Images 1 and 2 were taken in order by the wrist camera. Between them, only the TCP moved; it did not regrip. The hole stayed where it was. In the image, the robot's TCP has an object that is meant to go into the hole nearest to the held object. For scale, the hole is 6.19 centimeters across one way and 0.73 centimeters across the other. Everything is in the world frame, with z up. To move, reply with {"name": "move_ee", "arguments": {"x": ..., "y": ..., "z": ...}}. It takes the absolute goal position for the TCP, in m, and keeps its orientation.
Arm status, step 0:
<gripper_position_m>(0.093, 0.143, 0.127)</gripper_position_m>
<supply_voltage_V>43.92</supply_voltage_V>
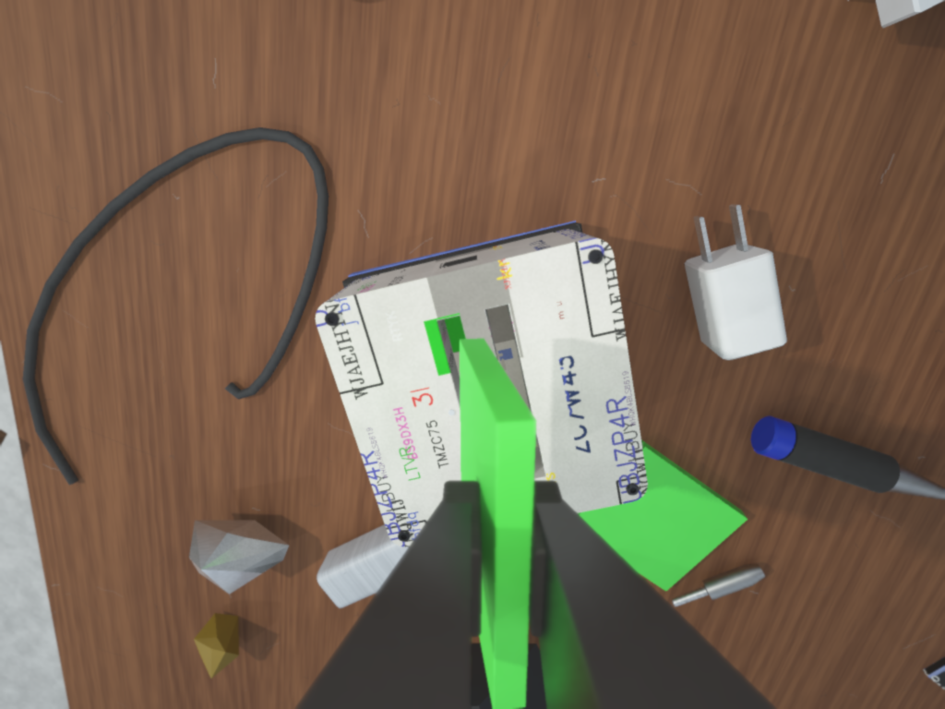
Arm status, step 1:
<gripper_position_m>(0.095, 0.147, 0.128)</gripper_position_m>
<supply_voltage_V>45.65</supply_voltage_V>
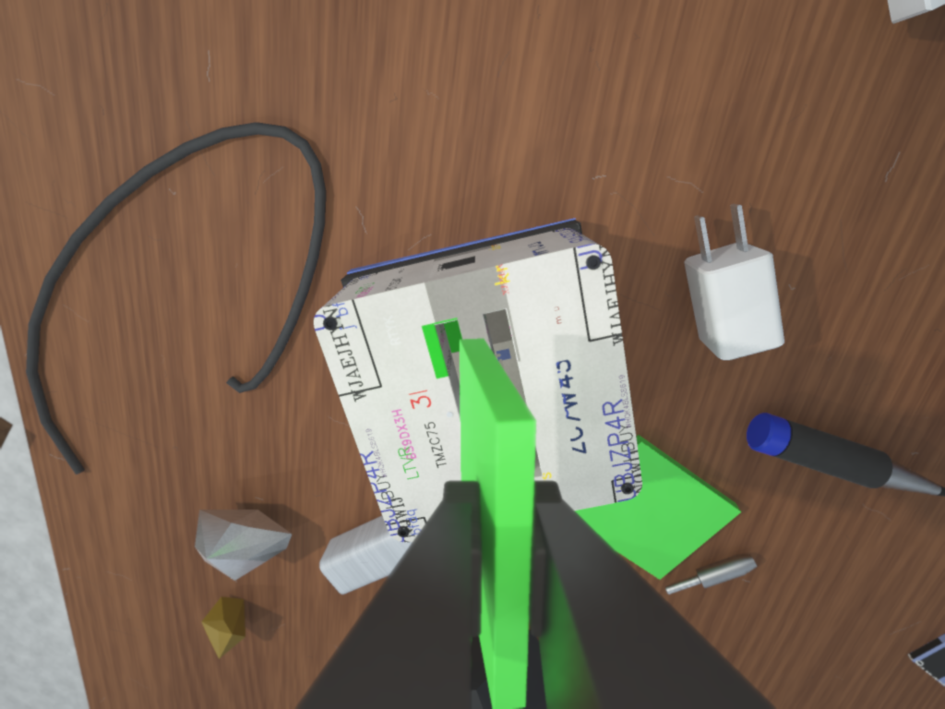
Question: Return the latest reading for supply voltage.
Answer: 45.65 V

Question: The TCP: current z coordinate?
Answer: 0.128

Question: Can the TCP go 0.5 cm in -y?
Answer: {"name": "move_ee", "arguments": {"x": 0.095, "y": 0.142, "z": 0.128}}
